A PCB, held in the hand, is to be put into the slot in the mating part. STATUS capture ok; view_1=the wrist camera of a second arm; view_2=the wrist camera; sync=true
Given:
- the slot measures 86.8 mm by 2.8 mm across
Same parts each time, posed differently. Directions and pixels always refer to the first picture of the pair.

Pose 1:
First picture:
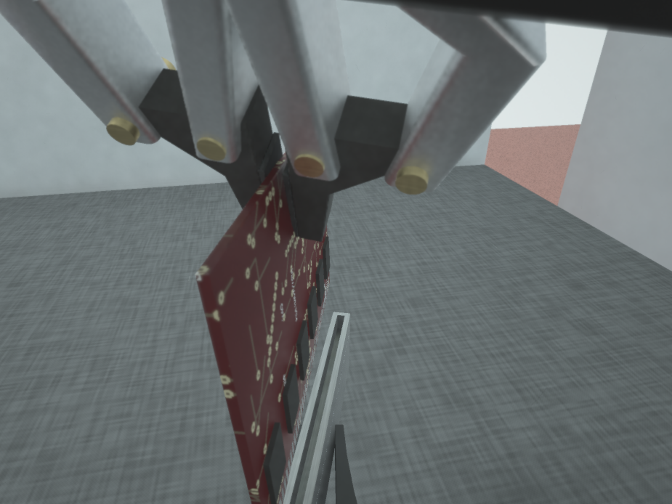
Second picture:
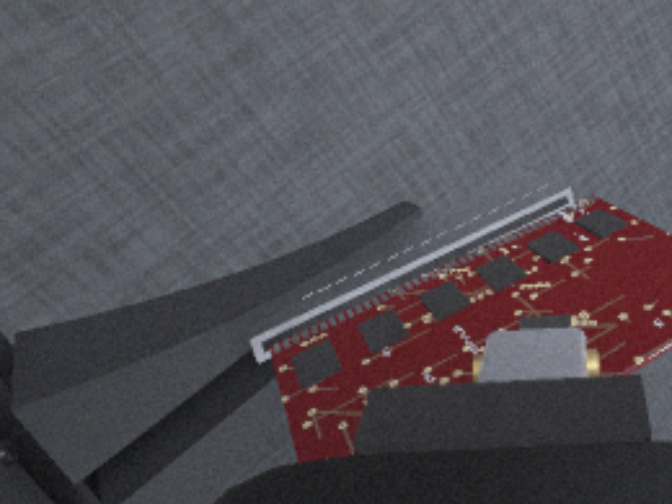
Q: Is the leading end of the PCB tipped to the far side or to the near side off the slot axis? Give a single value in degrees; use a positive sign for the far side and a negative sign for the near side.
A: 5
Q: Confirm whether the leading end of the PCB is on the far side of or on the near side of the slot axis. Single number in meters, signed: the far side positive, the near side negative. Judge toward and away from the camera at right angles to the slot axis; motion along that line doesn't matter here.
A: 0.001
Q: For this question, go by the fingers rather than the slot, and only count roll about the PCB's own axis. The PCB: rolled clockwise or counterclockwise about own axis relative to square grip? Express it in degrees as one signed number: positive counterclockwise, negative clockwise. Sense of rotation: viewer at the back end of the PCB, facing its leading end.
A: 5
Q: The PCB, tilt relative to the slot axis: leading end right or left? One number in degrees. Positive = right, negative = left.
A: 2
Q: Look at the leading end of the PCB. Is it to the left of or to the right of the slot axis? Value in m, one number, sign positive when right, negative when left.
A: -0.003
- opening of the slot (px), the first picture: [320, 401]

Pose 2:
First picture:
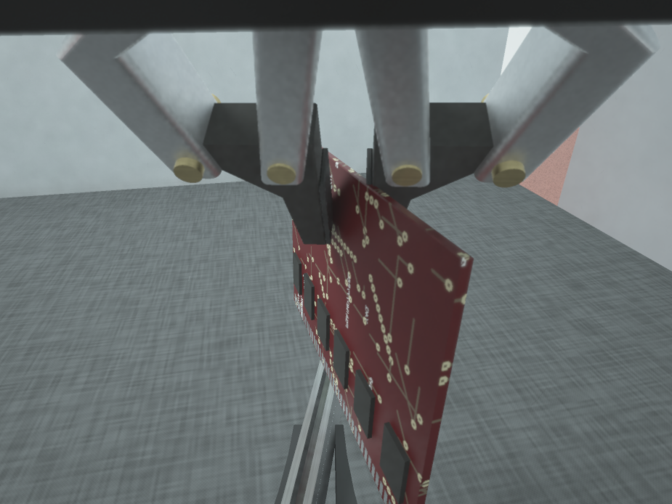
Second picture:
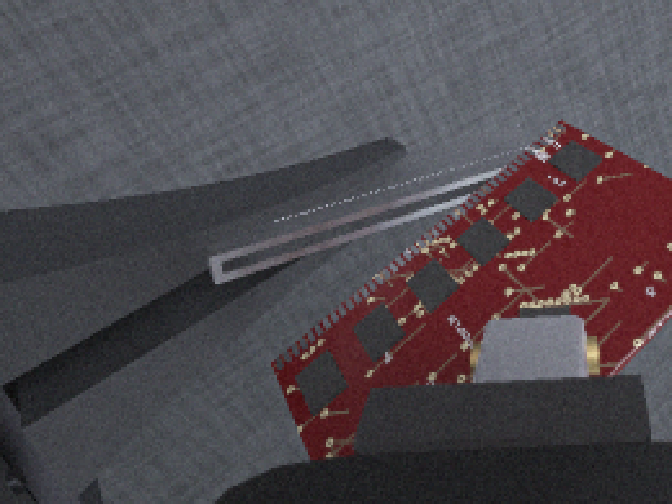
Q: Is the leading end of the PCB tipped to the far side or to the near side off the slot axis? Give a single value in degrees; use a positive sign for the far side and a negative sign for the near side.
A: 2
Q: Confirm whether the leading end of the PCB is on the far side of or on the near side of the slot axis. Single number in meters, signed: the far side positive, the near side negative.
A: -0.001
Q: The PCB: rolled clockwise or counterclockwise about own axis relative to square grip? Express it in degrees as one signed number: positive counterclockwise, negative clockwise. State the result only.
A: 23
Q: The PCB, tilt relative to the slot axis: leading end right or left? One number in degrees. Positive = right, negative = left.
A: -1
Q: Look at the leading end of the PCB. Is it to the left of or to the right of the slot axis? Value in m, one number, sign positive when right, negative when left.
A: 0.004
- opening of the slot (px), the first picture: [320, 401]

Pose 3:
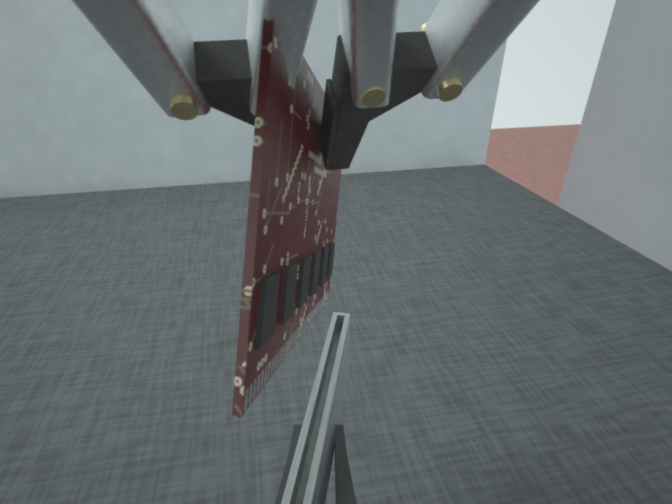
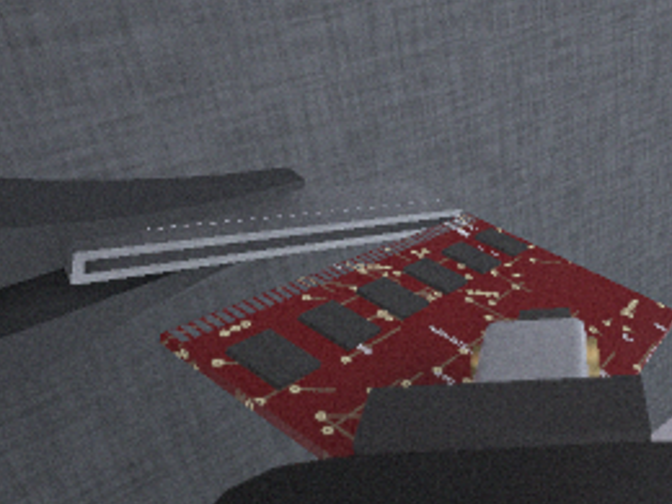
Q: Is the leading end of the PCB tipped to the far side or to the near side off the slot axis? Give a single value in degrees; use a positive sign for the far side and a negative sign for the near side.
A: -18
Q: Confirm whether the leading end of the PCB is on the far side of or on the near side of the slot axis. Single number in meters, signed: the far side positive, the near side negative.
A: 0.001
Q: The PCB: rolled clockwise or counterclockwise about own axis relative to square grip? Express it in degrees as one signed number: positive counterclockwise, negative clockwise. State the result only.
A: -18
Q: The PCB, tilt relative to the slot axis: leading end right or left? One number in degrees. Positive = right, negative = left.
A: -7
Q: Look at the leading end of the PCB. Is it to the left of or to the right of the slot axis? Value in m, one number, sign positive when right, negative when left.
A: -0.005
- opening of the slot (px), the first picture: [320, 401]

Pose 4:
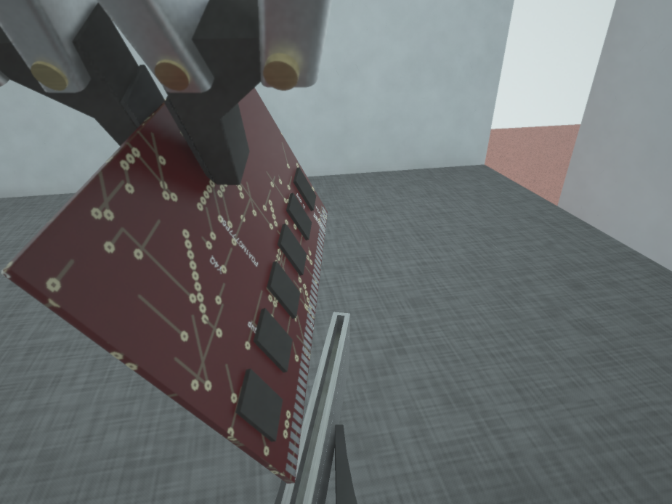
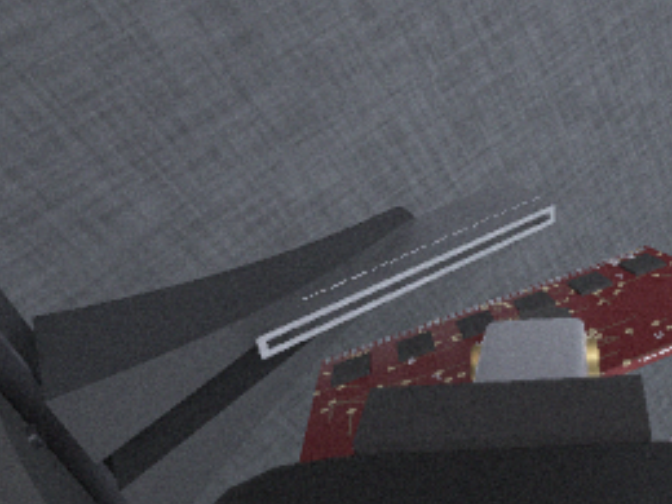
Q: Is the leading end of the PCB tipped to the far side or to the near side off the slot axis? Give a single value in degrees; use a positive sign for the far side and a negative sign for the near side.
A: 14
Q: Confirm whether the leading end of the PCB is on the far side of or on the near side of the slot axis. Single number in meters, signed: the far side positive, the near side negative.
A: 0.007
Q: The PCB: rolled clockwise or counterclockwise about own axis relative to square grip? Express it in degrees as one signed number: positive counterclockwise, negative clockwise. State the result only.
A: 5
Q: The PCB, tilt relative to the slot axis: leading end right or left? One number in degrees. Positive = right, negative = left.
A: 26
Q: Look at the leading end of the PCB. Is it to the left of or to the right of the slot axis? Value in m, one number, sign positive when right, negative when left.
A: -0.001
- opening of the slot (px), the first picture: [320, 401]
